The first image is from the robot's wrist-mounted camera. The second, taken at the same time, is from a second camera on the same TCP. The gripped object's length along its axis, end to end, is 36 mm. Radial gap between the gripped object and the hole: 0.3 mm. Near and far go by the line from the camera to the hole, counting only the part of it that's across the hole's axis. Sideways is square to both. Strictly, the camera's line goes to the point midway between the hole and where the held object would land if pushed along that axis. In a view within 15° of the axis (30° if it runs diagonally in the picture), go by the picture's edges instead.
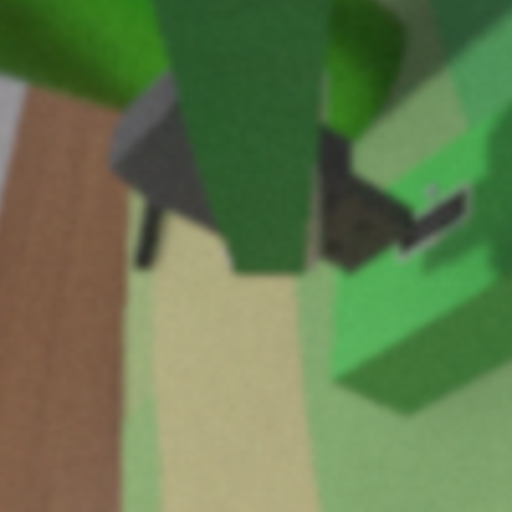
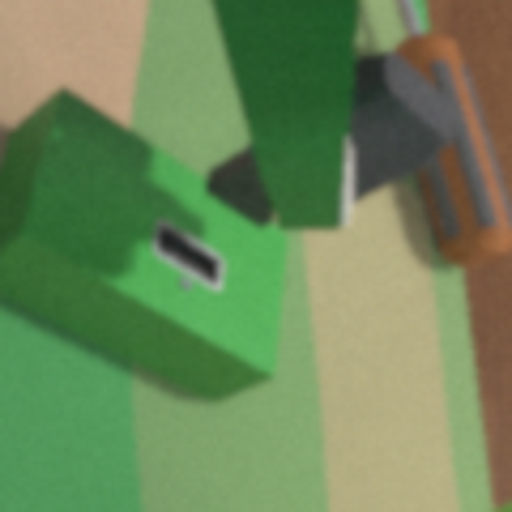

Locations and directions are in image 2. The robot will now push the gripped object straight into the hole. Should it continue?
Not yet. Shift the gripped object 3.9 mm toward the bottom of the picture and 6.2 mm toward the viewer. Then guide it straight in.
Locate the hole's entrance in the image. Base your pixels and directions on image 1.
(432, 222)
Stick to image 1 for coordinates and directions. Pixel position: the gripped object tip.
(383, 242)
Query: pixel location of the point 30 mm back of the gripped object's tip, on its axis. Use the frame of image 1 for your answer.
(186, 136)
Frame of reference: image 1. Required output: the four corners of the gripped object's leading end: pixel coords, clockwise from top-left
(352, 250), (415, 206), (415, 234), (351, 277)
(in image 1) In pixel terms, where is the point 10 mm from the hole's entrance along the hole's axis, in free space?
(375, 188)
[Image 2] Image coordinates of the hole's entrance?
(189, 255)
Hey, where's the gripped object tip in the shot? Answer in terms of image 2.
(233, 200)
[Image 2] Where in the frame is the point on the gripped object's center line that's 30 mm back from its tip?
(386, 114)
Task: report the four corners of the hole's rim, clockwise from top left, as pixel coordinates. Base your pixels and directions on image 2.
(160, 223), (221, 260), (217, 287), (155, 249)
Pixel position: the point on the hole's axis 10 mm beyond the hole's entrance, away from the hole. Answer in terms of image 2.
(234, 229)
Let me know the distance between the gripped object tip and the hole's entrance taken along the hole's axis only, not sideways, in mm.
7.8 mm
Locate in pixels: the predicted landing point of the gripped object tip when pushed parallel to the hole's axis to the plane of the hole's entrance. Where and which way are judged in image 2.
(199, 221)
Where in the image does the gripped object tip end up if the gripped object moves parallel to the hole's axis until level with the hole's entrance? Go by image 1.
(428, 268)
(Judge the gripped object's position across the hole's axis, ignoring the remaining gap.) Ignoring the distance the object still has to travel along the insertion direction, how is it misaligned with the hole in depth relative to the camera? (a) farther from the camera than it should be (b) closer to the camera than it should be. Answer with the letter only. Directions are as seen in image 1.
b
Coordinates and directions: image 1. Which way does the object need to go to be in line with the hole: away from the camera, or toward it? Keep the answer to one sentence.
It needs to go away from the camera.
